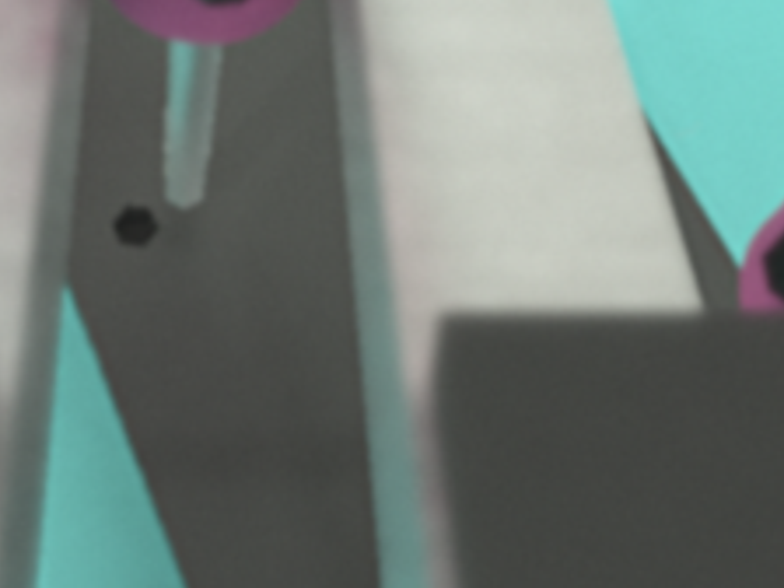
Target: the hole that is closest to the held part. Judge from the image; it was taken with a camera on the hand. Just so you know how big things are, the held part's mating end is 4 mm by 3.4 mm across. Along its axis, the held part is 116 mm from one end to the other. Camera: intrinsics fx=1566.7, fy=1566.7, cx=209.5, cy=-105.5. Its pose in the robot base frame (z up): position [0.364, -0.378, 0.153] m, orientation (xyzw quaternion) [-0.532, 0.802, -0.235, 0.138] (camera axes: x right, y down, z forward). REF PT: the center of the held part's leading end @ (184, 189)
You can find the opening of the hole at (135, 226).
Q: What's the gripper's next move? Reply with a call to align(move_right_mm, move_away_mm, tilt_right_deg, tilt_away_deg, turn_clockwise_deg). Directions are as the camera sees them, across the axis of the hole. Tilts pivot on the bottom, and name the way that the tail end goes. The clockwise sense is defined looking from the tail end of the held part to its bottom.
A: align(-4.7, -1.5, -1, 0, -23)
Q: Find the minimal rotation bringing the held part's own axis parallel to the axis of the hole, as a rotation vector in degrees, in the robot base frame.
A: [-1, 0, 0]
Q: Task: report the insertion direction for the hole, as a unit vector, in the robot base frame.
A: [0.00, 0.00, -1.00]
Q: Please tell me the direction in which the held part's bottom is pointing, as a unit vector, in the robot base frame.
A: [0.01, 0.01, -1.00]
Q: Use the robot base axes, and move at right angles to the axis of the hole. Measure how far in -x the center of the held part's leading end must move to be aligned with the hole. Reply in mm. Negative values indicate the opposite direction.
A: -0.4
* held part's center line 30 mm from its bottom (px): (195, 51)
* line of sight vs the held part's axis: 20.8°
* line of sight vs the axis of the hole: 19.7°
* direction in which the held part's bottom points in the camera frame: [-0.04, 0.52, 0.85]
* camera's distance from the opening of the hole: 15.6 cm
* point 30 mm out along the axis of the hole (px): (131, 99)
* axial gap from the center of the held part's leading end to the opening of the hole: 5.9 mm
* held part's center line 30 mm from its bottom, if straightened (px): (189, 50)
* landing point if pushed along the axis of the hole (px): (183, 211)
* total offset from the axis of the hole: 4.9 mm
